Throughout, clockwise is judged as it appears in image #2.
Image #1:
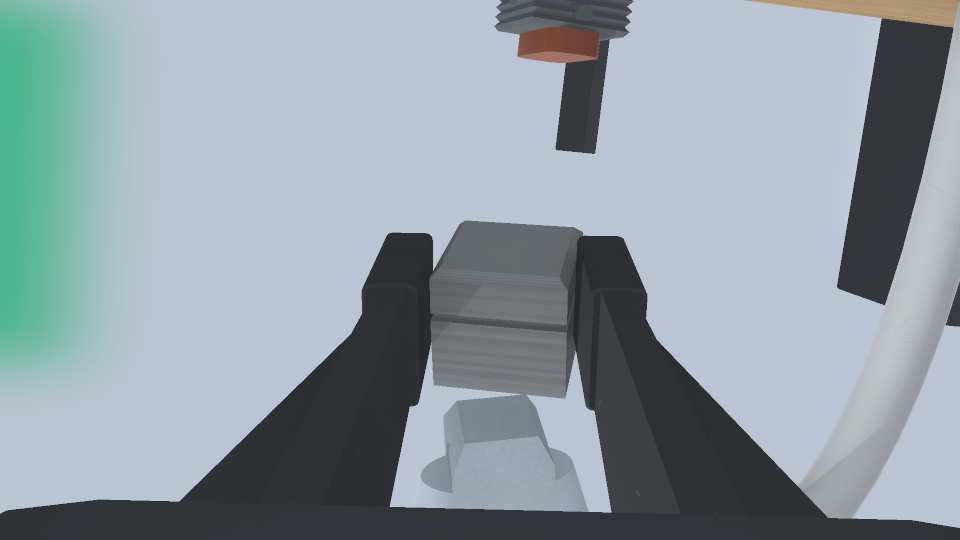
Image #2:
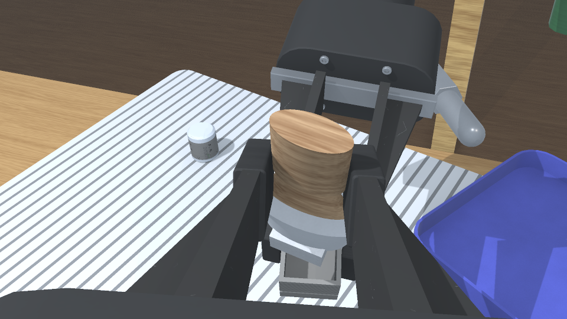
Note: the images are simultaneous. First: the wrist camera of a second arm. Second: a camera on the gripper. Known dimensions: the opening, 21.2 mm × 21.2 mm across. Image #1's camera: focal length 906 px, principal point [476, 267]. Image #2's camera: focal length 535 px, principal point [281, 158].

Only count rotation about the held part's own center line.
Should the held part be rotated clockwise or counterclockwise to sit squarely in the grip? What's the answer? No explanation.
counterclockwise

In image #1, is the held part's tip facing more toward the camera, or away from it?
toward

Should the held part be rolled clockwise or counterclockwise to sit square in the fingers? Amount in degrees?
counterclockwise, 19.5°

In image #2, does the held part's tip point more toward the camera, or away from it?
away
